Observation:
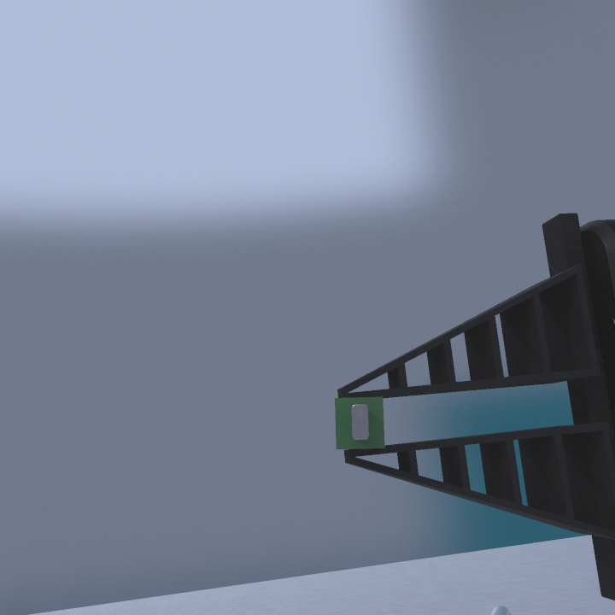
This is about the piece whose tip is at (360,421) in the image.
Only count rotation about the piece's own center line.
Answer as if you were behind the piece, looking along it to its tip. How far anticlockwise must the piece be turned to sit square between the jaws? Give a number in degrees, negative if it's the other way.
-4.6

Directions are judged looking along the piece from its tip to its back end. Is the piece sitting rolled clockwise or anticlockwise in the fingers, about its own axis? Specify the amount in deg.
Clockwise, 4.6 degrees
